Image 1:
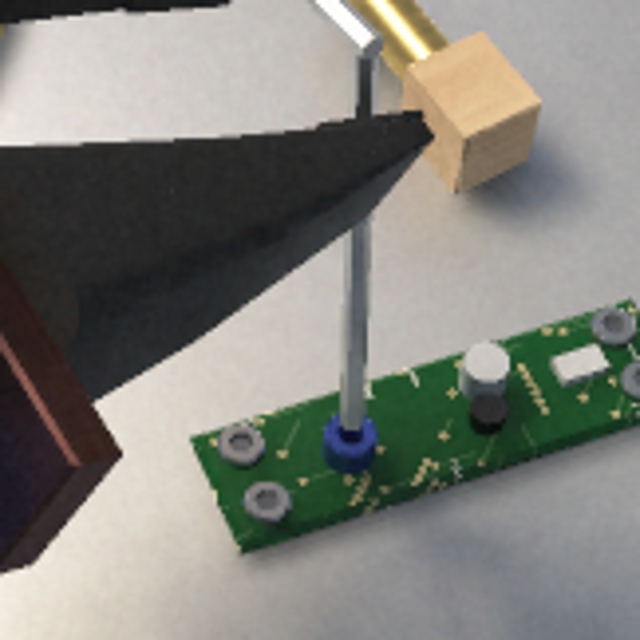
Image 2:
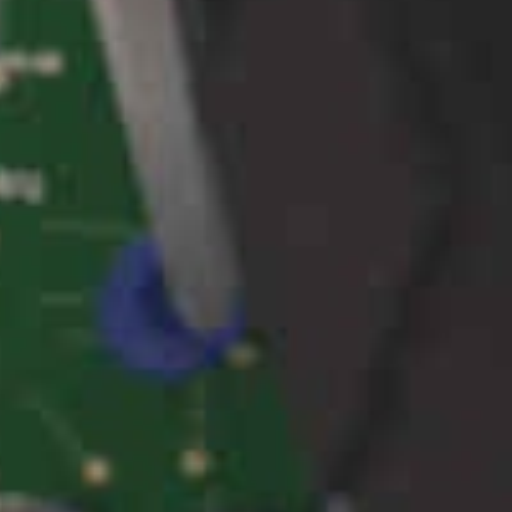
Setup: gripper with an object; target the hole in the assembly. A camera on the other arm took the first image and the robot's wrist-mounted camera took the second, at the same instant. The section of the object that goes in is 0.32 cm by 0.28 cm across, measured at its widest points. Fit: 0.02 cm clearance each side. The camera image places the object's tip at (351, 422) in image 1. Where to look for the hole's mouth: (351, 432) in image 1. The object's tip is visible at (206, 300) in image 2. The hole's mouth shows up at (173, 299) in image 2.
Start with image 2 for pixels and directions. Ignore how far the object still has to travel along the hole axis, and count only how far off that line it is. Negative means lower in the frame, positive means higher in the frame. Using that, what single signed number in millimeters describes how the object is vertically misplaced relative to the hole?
-1.0 mm

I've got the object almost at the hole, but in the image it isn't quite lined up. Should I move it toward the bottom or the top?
top

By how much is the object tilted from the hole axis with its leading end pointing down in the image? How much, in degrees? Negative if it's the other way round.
1

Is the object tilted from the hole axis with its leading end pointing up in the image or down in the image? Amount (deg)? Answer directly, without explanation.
1° down

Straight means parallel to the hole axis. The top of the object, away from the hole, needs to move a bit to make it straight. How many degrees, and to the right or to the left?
9° to the right

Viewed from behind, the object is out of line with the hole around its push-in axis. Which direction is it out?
Counterclockwise

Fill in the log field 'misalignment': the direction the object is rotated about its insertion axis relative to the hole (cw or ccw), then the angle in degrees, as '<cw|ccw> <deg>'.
ccw 10
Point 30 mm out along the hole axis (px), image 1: (371, 304)
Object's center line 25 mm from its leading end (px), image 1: (356, 290)
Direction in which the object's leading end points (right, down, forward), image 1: [0.04, 0.63, 0.78]
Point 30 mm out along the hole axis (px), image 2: (262, 166)
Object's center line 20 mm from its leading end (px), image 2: (188, 208)
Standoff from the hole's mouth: 4.7 mm
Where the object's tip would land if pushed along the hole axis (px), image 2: (194, 317)
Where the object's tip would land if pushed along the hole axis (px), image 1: (348, 441)

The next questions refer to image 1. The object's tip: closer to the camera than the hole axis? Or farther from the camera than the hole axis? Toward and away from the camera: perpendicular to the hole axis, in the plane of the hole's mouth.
Closer

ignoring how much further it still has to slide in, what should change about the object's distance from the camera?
make it farther
